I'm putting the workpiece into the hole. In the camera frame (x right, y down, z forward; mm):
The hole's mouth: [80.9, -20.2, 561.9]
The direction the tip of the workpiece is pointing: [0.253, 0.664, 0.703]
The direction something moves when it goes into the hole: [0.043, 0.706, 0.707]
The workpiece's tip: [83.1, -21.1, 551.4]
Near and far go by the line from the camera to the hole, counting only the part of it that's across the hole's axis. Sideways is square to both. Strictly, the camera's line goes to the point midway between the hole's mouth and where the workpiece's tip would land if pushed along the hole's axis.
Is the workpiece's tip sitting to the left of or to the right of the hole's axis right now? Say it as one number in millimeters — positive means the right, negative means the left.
4

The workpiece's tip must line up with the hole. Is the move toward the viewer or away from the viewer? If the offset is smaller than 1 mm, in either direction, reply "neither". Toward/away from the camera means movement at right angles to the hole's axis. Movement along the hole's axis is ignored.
away

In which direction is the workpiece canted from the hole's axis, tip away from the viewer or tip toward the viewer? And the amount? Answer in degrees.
away, 3°

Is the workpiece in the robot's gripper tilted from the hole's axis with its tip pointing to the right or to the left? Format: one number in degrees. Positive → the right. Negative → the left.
12
